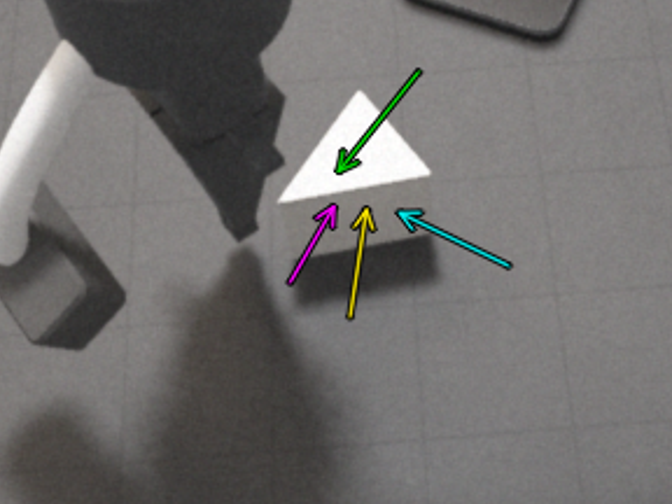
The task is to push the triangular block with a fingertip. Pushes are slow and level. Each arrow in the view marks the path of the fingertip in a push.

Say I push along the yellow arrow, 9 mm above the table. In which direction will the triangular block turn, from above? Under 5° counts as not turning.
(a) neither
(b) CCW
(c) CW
a
